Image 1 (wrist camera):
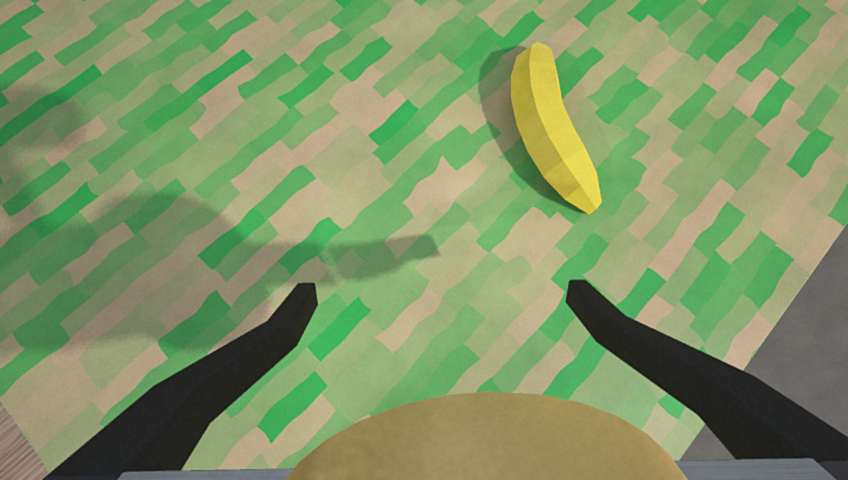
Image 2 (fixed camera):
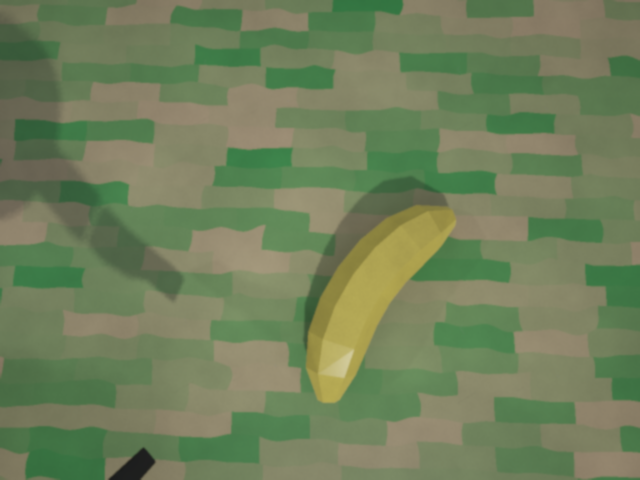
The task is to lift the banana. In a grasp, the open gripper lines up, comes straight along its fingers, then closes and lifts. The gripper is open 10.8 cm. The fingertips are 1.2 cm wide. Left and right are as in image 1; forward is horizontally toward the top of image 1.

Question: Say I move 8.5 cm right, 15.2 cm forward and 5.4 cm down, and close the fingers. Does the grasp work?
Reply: Yes.

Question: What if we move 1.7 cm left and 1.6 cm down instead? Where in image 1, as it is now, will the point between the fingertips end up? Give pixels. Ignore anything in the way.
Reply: (404, 295)

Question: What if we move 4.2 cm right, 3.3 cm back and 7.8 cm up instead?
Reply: (700, 435)

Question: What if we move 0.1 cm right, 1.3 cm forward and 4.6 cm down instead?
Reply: (438, 277)

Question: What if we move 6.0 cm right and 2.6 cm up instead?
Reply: (613, 287)

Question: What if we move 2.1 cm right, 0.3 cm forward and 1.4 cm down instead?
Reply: (484, 289)
